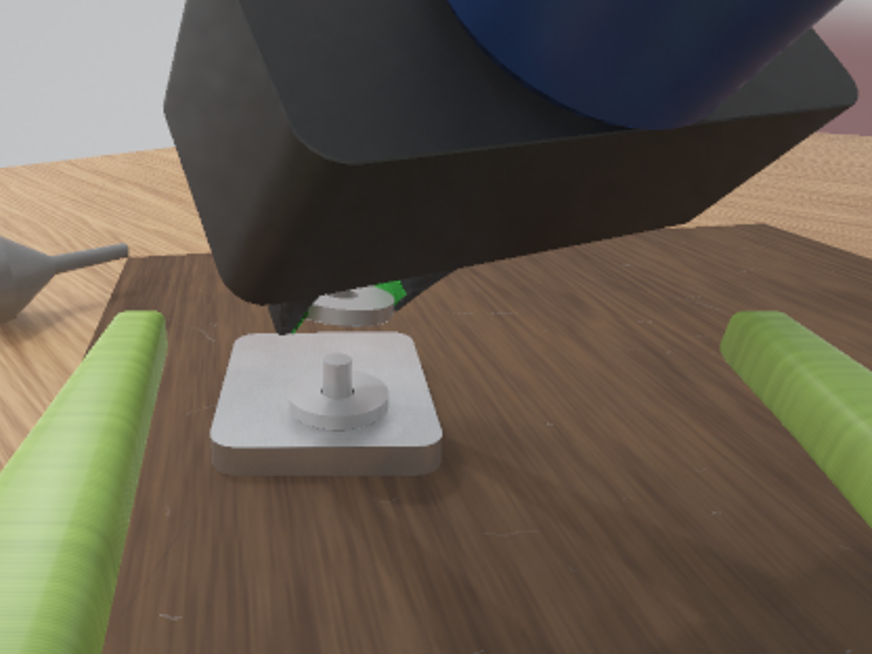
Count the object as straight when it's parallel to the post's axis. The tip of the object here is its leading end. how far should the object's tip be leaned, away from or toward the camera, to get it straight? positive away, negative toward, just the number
+3.6°
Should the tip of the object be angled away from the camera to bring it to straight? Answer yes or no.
yes
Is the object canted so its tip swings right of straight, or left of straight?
Left
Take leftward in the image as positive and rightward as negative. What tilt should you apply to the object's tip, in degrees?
-6.5°
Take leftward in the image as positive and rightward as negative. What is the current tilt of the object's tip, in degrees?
6.5°
